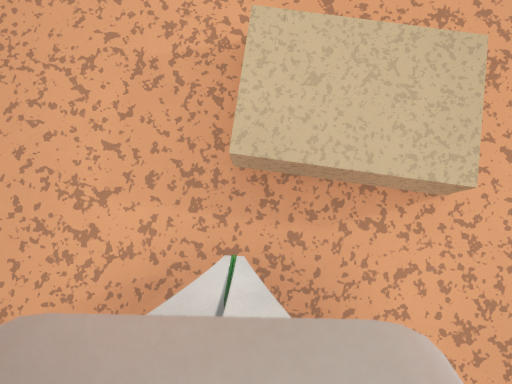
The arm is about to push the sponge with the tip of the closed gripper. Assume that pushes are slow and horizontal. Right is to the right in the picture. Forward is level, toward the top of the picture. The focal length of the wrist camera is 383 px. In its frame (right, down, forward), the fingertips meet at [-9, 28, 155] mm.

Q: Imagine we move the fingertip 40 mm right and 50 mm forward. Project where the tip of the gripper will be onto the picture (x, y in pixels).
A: [329, 139]

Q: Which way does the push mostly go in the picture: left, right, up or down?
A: up

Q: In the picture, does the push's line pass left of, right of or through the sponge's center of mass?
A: Through it

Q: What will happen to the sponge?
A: It slides along with almost no turn.

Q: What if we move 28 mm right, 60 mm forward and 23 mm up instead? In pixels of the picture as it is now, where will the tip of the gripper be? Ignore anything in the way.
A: [308, 98]

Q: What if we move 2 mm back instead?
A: [234, 264]
